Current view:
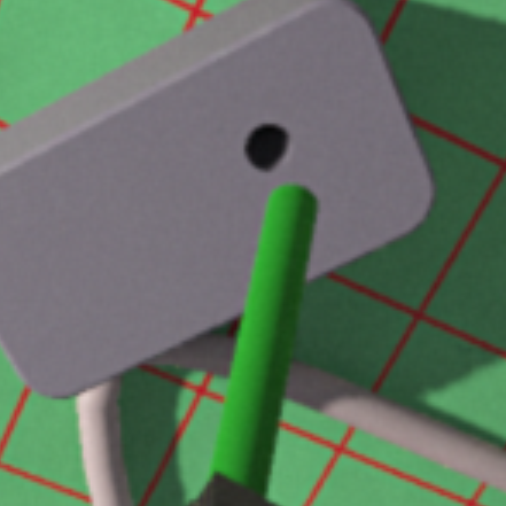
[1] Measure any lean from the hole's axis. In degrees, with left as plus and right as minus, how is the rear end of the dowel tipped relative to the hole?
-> +12°
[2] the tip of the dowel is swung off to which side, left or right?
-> right
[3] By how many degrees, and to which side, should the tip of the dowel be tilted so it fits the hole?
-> 12° to the left
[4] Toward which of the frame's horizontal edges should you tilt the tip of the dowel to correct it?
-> Toward the bottom edge
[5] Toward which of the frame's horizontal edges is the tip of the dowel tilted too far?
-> Toward the top edge
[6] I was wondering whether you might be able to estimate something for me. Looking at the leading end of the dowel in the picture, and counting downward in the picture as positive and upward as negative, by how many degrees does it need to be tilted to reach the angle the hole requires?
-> +23°
